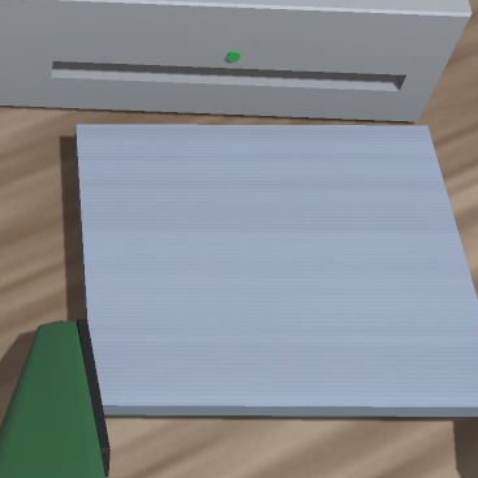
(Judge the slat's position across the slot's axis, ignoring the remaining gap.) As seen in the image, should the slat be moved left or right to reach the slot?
Left
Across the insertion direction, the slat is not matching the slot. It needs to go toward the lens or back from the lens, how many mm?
Toward the lens, 5 mm.
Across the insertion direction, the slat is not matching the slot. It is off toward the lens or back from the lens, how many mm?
Back from the lens, 5 mm.
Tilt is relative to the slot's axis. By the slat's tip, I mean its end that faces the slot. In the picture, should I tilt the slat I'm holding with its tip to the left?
No
